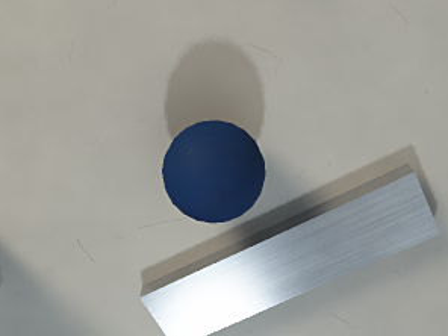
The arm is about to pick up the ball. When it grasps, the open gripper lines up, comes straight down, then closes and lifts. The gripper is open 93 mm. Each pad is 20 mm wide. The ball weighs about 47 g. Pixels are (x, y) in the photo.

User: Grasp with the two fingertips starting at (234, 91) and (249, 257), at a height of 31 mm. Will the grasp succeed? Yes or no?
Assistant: Yes
